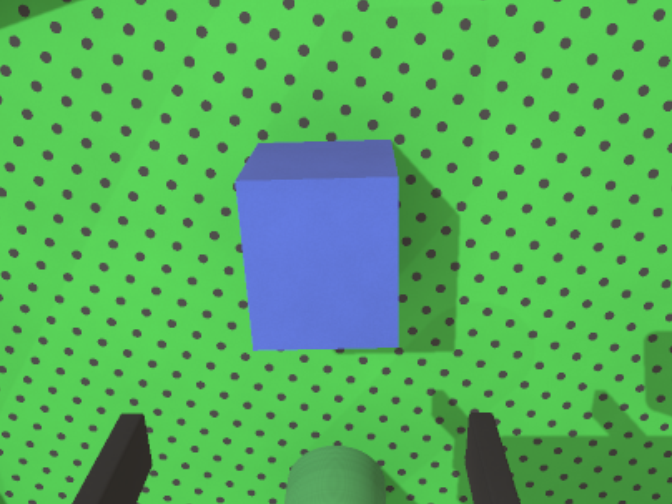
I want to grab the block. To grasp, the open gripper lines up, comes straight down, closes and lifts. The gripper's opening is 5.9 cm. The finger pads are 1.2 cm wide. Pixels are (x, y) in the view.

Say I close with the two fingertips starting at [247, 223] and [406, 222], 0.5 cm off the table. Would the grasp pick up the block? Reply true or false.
true
